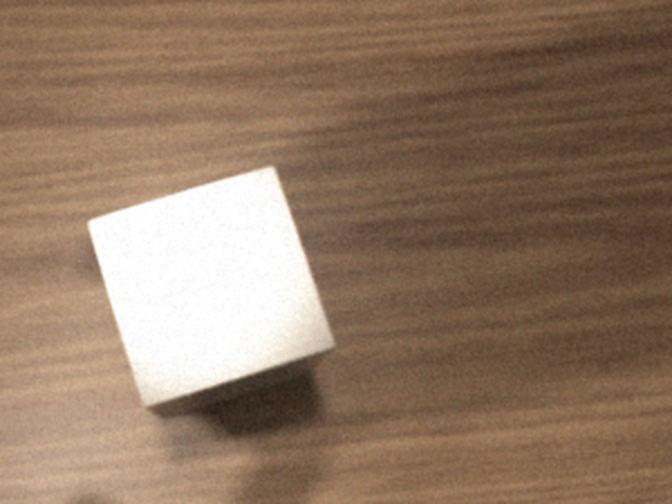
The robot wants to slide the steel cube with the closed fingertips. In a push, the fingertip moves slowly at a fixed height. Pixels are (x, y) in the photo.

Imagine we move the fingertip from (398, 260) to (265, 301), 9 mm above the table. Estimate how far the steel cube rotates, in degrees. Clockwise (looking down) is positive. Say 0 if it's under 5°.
0

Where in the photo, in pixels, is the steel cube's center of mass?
(212, 305)
